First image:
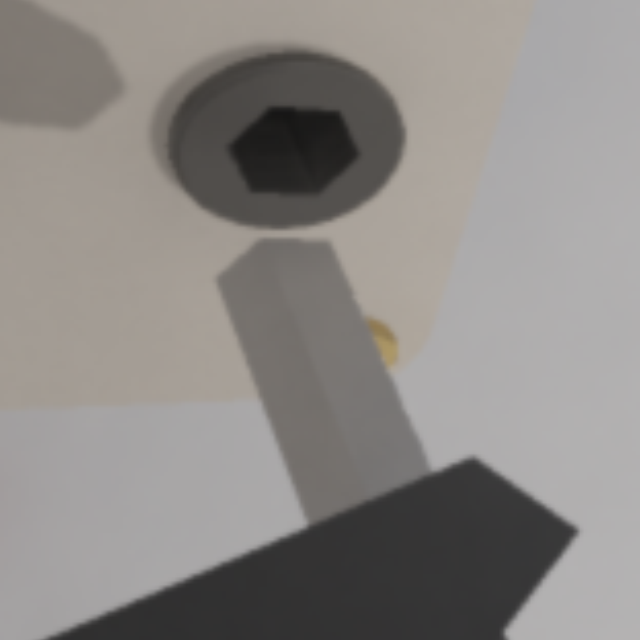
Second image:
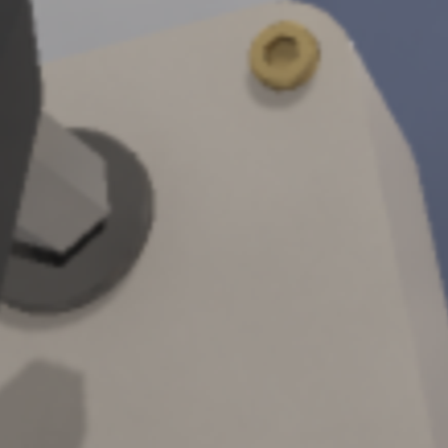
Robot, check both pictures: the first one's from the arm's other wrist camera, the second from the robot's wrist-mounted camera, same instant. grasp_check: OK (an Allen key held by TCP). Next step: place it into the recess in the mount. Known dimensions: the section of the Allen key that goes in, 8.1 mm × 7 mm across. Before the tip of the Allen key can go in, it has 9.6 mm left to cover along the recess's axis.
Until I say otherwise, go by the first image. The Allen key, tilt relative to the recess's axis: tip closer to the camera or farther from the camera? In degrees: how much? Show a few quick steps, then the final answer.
Tip at [282, 275]
20 mm back along its center line: [366, 480]
If it were straight, that would be at [365, 483]
The difference has a component of 2.3 px closer to the camera
At about 11.05 px/mm, that's 2.3 / 11.05 = 0.2 mm
Its back end leans asin(0.2 / 20) = 1° that way, so its tip points farther from the camera
Answer: Farther, 1°
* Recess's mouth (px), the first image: [294, 151]
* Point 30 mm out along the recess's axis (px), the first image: [422, 443]
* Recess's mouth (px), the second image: [55, 215]
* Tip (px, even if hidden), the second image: [60, 200]
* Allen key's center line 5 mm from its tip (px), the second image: [35, 182]
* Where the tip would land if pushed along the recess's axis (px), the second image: [102, 231]
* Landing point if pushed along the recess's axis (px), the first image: [247, 189]
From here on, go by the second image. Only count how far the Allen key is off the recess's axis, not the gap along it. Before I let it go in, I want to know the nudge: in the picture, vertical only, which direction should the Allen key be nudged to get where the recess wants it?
Up
